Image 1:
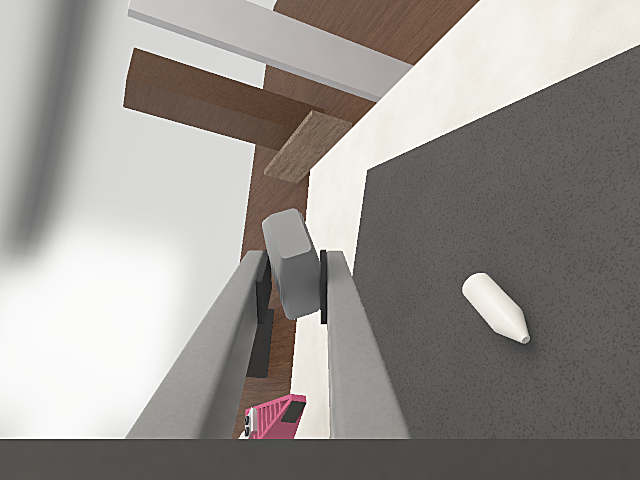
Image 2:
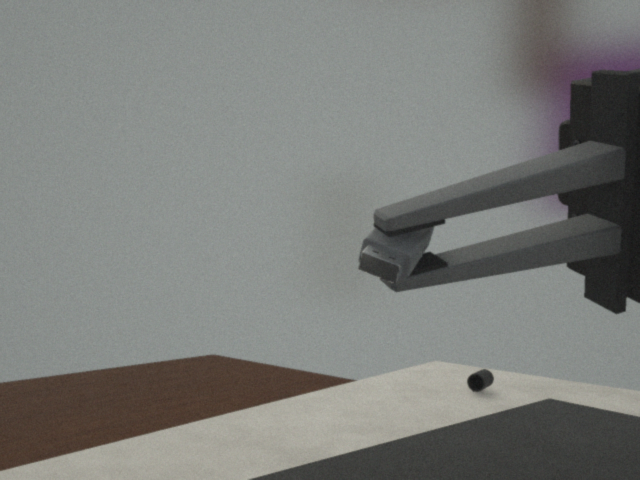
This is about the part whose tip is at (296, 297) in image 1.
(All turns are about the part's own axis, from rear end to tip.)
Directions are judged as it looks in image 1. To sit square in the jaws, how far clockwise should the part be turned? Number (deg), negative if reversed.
19
